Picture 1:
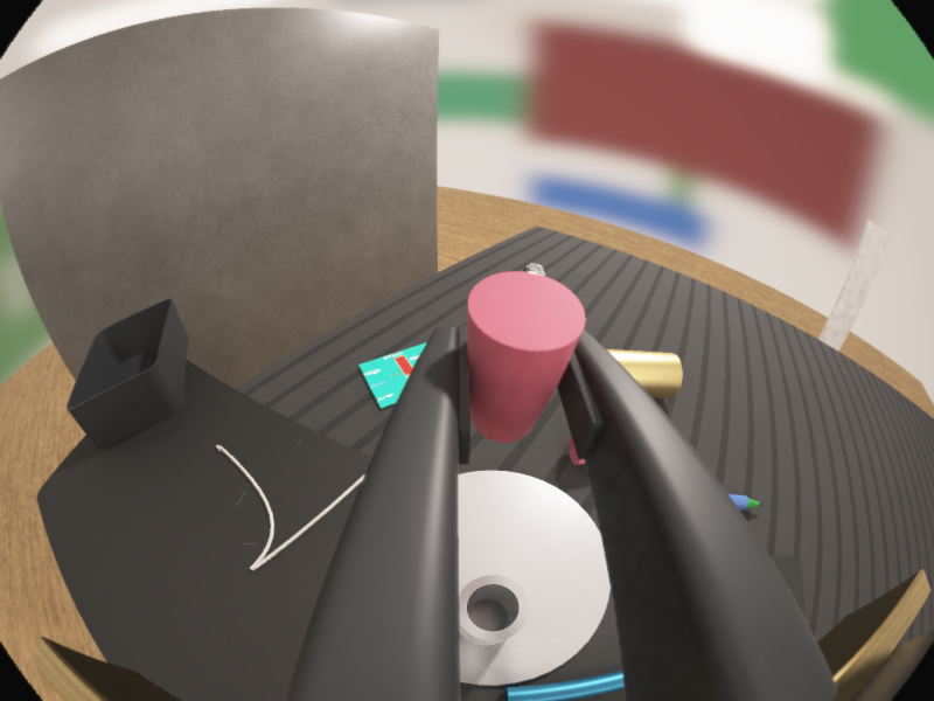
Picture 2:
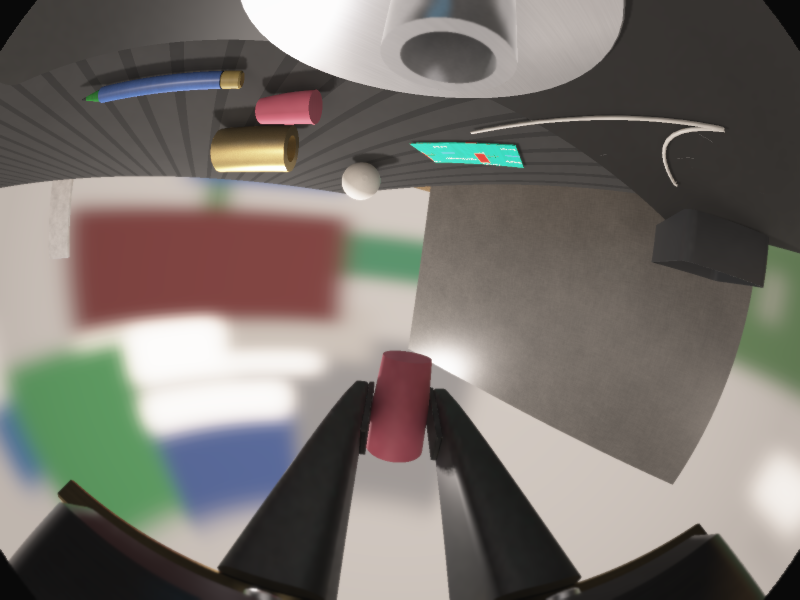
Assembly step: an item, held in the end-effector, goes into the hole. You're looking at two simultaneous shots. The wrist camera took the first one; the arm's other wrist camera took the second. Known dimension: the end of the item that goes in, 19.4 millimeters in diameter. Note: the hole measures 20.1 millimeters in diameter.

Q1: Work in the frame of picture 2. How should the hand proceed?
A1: Tilt the item's back end 10° further from the camera, pivoting on its tip. Move the item 34.4 mm nearer to the camera. Then guide it straight in.
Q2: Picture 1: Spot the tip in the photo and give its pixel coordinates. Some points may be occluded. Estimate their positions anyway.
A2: (503, 413)
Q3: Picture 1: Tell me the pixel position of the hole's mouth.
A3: (493, 607)
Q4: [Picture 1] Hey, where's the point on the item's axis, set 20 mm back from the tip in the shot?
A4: (515, 361)
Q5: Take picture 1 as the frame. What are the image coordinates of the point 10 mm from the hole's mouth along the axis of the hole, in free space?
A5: (495, 603)
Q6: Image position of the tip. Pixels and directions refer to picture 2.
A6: (407, 356)
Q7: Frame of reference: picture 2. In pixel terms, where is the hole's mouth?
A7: (448, 60)
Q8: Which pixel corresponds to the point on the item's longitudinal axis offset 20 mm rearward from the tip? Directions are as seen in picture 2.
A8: (399, 411)
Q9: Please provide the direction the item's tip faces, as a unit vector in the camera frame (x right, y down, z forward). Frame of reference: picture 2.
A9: [0.13, -0.99, -0.04]
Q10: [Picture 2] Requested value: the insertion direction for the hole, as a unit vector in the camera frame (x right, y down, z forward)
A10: [0.13, -0.97, -0.21]
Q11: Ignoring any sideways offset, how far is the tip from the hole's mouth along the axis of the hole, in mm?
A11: 77.5 mm
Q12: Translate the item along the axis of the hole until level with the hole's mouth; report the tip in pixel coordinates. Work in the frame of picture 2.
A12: (439, 119)
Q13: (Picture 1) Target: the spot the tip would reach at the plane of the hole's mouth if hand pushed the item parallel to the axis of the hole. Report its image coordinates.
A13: (483, 531)
